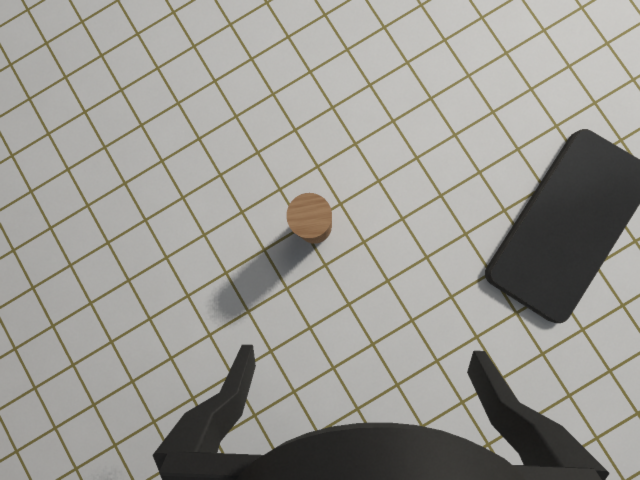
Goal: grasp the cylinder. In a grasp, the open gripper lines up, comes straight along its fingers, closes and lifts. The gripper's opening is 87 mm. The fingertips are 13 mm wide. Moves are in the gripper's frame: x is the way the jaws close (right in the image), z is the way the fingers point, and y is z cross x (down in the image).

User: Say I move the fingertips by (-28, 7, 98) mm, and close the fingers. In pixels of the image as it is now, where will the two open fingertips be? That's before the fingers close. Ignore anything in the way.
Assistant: (247, 253) and (372, 255)

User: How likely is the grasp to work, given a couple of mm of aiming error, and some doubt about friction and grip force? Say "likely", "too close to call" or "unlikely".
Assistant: unlikely

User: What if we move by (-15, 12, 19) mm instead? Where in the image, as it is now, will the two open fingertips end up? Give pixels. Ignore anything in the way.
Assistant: (235, 342) and (418, 347)

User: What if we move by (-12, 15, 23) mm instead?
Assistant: (243, 342) and (420, 347)

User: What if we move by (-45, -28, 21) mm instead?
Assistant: (157, 268) and (357, 272)

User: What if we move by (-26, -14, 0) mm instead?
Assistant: (186, 327) and (409, 333)

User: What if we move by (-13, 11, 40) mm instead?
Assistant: (249, 313) and (412, 317)

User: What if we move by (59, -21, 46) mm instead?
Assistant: (387, 258) and (564, 261)

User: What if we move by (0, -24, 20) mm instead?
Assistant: (259, 280) and (463, 284)

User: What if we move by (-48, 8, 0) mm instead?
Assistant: (143, 365) and (347, 371)
